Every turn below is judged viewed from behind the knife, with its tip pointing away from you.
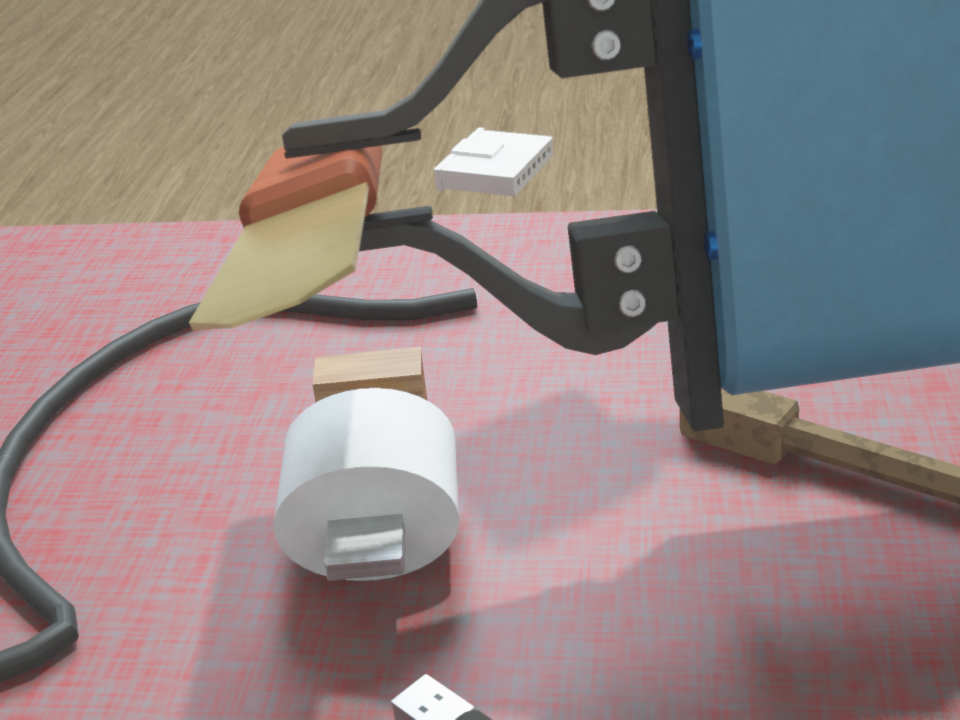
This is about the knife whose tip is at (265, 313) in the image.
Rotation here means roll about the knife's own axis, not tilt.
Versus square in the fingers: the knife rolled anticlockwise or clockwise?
Clockwise
